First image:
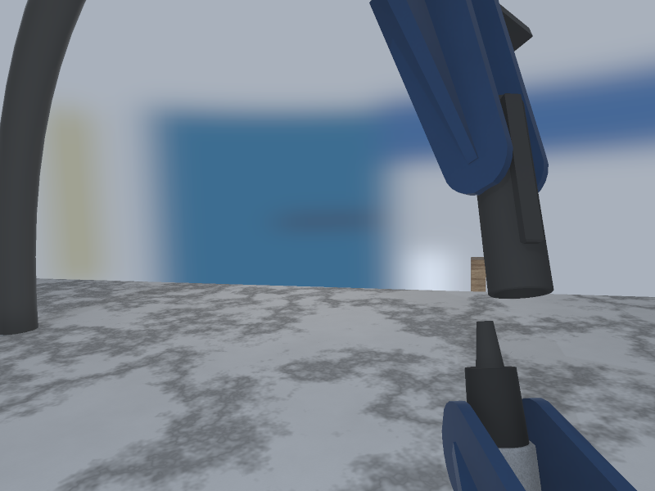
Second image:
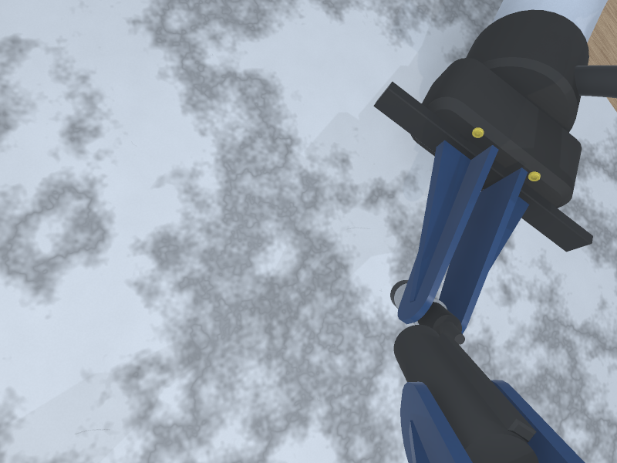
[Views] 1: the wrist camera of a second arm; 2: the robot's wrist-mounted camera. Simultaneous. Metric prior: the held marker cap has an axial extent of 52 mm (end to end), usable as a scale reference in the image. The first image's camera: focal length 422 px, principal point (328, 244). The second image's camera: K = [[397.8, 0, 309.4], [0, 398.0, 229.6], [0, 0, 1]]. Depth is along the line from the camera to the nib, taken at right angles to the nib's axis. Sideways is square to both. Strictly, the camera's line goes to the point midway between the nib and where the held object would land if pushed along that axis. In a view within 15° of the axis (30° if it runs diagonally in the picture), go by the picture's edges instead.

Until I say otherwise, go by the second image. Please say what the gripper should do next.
Tilt the held marker cap's rear end 4.2° right and 2.2° up in the image, pivoting on its leading end. Shift the held marker cap 16.2 mm right. Then push it straight on.
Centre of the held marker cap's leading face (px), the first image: (520, 293)
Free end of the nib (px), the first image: (484, 321)
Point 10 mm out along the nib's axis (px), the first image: (479, 276)
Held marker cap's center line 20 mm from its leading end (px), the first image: (509, 217)
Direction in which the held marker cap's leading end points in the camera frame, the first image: [0.00, 0.95, -0.30]
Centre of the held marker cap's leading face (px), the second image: (417, 347)
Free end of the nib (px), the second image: (459, 339)
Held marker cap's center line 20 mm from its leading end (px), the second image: (438, 380)
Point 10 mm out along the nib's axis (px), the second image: (474, 351)
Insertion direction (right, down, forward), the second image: [-0.07, -0.09, 0.99]
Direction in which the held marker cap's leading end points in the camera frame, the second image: [0.00, -0.13, 0.99]
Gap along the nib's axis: 6.7 mm
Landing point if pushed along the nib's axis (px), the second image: (410, 339)
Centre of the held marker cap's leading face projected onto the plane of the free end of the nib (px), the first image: (524, 321)
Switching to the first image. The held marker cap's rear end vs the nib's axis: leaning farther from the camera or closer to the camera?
Farther
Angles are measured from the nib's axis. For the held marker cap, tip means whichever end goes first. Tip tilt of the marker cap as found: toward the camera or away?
As found, the tip is tilted 4.7° toward the camera.
